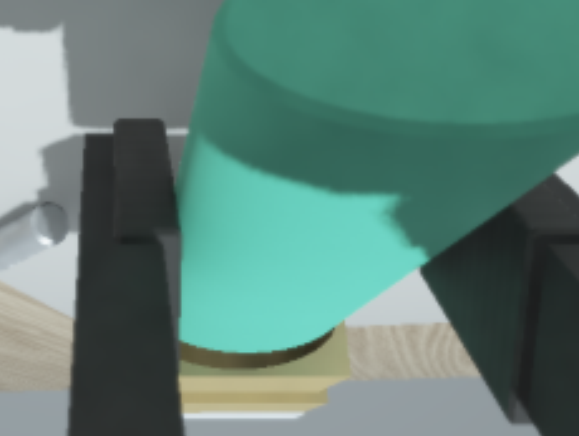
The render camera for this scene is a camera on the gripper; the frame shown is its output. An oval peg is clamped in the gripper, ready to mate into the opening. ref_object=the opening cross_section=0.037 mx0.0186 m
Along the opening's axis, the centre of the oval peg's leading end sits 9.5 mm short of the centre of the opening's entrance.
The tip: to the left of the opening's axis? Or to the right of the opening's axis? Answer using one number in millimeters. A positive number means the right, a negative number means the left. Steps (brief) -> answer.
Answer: Tip at (244, 306), opening at (236, 313)
Gap along the axis ≈ 9.5 mm
Pushed straight in, it lands at (237, 314)
Its miss has a component of 1.3 px to the right
Scale that way ≈ 5.5 px/mm
Offset = 1.3 / 5.5 = 0.2 mm
Answer: +0.2
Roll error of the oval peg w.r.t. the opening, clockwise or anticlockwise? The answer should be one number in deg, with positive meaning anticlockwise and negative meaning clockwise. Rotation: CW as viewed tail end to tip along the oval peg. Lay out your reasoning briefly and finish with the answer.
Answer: Across its tip, its midline runs from (154, 306) to (333, 305)
Matched to the opening, that would run from (154, 306) to (333, 305)
So it's rolled about 0°
Answer: 0
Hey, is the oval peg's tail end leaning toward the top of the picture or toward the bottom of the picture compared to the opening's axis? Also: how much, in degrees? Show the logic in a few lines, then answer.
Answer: Tip at (244, 306)
50 mm back along its center line: (295, 239)
If it were straight, that would be at (295, 239)
The difference has a component of 0.0 px toward the top of the picture
At about 8.11 px/mm, that's 0.0 / 8.11 = 0.0 mm
Its tail end leans asin(0.0 / 50) = 0° that way
Answer: 0°
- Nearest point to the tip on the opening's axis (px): (242, 305)
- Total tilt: 0°
